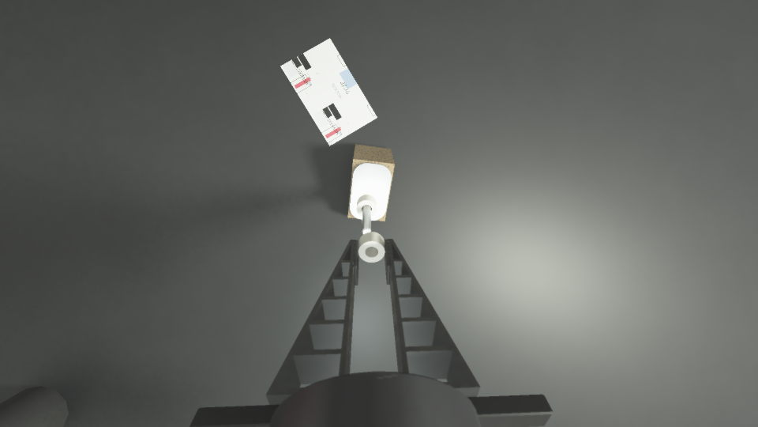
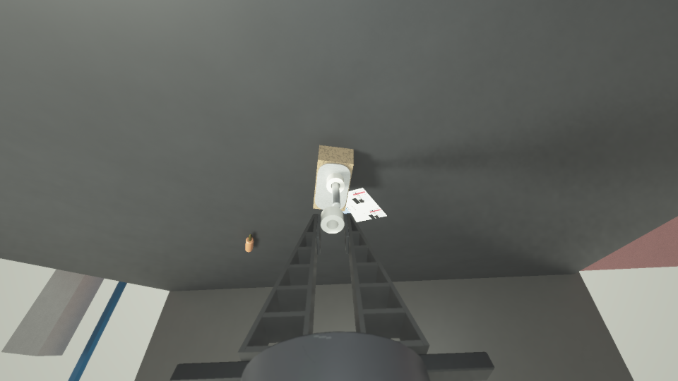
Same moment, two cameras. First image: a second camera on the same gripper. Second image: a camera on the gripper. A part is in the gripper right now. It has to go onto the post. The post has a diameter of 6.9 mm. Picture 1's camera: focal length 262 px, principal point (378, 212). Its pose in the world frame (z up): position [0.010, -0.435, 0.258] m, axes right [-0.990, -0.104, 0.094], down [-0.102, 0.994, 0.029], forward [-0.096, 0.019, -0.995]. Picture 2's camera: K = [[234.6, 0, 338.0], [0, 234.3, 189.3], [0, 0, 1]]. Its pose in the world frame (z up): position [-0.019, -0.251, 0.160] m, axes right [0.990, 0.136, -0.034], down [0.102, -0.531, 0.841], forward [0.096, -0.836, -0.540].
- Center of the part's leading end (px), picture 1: (371, 242)
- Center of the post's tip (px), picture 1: (366, 232)
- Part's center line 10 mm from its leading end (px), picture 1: (371, 251)
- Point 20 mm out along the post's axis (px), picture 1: (366, 249)
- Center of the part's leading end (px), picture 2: (332, 215)
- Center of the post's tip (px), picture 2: (336, 206)
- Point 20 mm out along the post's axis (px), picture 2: (337, 221)
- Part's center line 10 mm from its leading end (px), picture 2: (332, 223)
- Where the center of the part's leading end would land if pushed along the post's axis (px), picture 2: (332, 206)
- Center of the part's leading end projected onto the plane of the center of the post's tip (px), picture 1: (371, 232)
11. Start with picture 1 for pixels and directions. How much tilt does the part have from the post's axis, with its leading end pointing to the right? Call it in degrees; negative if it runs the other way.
1
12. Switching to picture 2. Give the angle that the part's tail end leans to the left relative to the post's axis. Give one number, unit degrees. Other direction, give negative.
-1
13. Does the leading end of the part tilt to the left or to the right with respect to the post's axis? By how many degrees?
Left, 1 degree
